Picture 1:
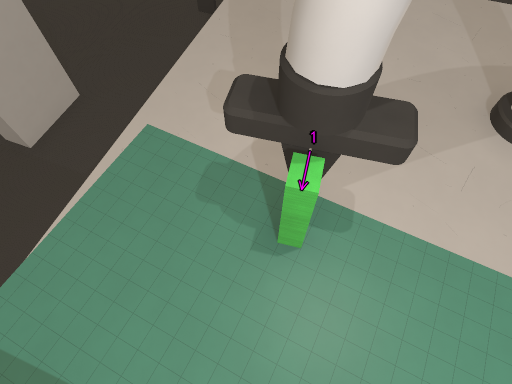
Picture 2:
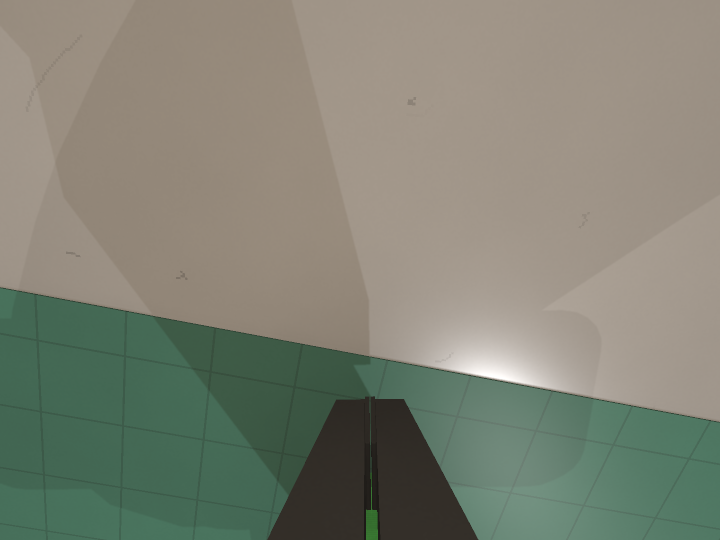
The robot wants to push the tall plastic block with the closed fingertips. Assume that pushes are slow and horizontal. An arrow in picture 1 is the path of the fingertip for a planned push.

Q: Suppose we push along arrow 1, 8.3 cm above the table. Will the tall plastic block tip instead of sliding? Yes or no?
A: Yes
